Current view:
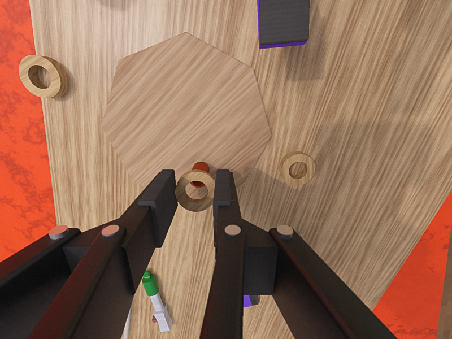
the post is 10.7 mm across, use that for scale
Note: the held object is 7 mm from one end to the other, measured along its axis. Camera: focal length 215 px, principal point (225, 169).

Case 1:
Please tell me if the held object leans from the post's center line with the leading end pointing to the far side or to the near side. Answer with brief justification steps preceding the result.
If it were straight, the held object would be seen about 28° from end-on
It's seen about 14° from end-on
Its tail end leans 28 - 14 = 14° to the near side, so its leading end points to the far side
So: far side
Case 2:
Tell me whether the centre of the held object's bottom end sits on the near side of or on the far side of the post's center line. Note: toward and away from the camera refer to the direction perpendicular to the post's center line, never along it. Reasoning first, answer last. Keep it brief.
Leading end at (196, 188), post at (197, 180)
Gap along the axis ≈ 5.5 mm
Pushed straight on, it lands at (197, 184)
Its miss has a component of 3.3 px to the far side
Scale that way ≈ 1.58 px/mm
Offset = 3.3 / 1.58 = 2.1 mm
So: far side
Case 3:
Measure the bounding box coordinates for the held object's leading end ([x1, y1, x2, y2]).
[176, 169, 216, 207]
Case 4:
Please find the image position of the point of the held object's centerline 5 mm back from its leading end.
(196, 191)
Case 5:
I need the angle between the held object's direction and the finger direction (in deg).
14°
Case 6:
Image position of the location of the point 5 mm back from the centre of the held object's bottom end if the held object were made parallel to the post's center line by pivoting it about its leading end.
(195, 193)
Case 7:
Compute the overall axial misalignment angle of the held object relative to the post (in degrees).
14°
